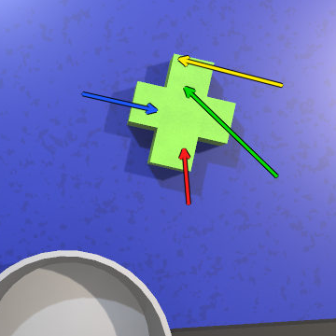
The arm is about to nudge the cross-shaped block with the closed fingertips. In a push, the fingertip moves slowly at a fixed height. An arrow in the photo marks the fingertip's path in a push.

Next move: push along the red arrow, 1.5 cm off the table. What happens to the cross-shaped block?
It slides along with almost no turn.
